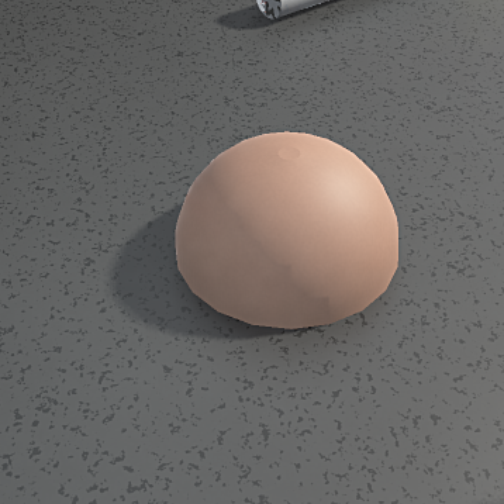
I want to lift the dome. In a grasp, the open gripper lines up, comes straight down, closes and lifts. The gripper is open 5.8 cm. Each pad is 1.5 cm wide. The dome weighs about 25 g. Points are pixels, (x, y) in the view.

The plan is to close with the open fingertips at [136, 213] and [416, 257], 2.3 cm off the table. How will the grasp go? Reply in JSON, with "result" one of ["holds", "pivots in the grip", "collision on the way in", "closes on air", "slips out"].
{"result": "closes on air"}
